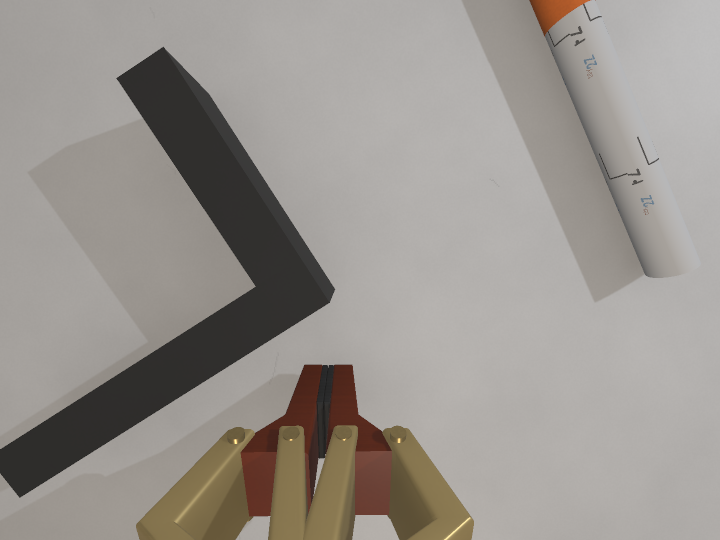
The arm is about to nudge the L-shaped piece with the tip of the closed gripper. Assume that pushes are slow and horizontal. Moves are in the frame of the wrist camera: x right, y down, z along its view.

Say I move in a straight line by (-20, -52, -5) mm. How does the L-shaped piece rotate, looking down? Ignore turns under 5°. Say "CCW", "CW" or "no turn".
CCW
